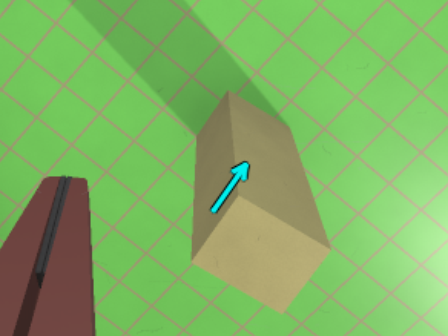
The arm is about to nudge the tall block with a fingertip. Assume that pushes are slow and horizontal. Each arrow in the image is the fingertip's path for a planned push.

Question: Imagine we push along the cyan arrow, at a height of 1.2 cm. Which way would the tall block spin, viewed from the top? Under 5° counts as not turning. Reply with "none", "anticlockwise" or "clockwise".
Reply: anticlockwise
